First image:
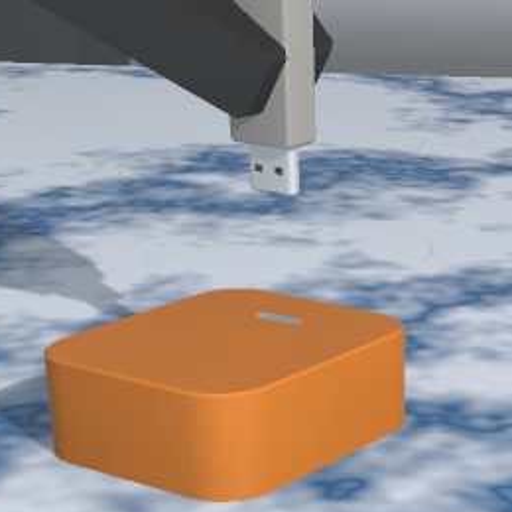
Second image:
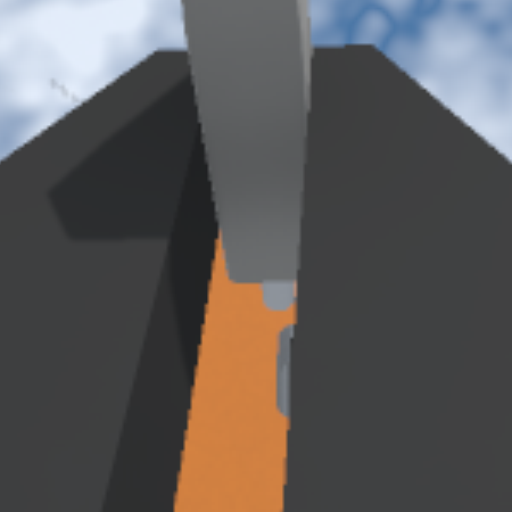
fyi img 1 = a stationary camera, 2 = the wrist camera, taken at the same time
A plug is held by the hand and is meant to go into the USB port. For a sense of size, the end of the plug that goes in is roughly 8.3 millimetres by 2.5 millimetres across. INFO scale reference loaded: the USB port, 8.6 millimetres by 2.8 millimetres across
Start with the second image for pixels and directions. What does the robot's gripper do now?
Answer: It's lined up and straight, so slide it straight in.
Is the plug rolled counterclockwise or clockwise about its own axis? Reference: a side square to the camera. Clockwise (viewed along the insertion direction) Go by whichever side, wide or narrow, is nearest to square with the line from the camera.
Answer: clockwise
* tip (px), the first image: (275, 191)
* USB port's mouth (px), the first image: (278, 318)
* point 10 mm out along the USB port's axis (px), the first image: (276, 252)
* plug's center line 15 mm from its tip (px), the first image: (271, 85)
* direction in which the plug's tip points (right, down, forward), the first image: [-0.02, 0.91, 0.40]
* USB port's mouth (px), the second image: (292, 370)
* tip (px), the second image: (280, 263)
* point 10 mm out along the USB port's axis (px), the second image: (286, 317)
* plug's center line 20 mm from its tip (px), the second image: (263, 118)
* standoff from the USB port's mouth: 19.1 mm
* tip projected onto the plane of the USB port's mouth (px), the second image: (292, 368)
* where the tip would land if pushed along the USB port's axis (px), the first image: (279, 318)
